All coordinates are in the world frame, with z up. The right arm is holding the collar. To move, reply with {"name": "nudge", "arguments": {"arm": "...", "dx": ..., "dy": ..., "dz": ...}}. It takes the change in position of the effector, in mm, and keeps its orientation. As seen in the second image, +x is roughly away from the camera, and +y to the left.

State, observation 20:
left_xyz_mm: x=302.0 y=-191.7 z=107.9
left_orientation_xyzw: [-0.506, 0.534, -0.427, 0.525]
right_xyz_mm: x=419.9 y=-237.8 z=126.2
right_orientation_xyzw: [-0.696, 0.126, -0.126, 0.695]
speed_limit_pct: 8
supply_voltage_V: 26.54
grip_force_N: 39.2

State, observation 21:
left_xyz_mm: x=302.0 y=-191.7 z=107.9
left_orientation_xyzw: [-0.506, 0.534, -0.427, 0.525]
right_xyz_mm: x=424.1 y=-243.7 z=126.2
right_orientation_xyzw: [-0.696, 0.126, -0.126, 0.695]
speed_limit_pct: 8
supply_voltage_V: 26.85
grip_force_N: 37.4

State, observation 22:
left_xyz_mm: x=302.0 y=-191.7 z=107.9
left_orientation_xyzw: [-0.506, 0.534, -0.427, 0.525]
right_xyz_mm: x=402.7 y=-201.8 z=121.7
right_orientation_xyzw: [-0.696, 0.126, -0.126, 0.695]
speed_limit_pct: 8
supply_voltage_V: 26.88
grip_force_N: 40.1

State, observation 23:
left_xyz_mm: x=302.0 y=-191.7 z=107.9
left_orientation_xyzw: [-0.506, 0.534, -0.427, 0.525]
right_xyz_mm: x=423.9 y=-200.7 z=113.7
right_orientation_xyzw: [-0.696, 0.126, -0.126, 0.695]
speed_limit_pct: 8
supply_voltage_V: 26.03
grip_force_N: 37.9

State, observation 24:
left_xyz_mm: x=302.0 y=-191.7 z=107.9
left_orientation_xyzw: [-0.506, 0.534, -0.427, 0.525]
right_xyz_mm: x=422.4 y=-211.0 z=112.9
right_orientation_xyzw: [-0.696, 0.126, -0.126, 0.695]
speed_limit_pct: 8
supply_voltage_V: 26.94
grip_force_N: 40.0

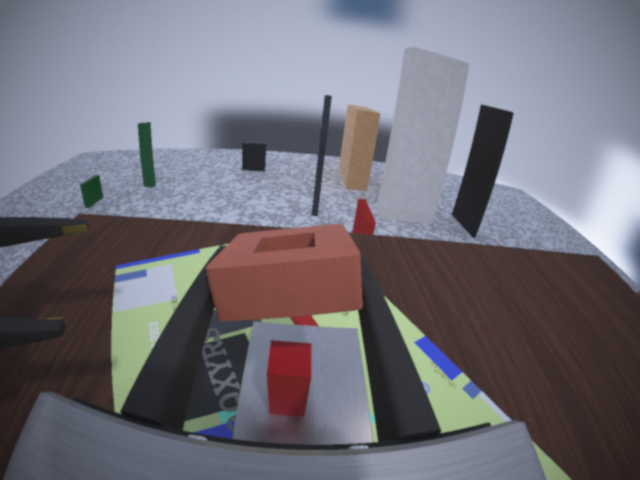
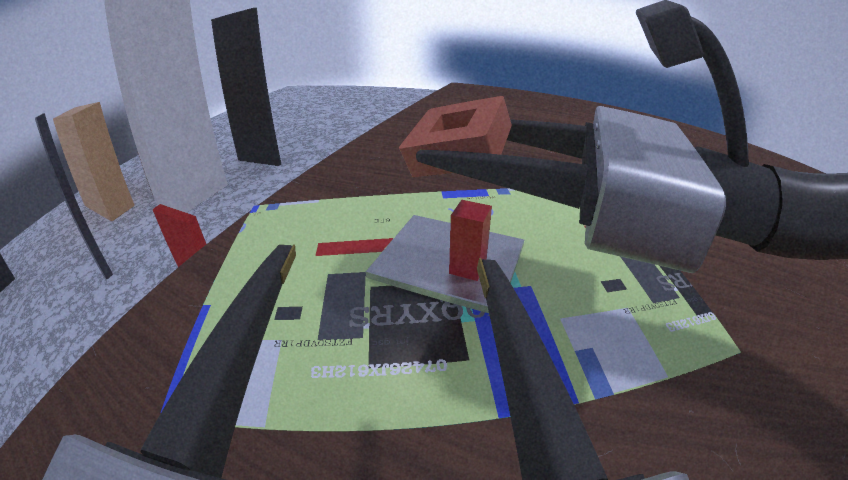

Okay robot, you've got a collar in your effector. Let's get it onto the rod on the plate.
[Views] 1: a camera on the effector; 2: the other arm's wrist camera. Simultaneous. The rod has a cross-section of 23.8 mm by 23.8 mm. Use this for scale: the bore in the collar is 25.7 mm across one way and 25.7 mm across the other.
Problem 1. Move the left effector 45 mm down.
{"name": "nudge", "arguments": {"arm": "left", "dx": 0.0, "dy": 0.0, "dz": -45.0}}
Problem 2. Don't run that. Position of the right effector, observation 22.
x=402.7 y=-201.8 z=121.7
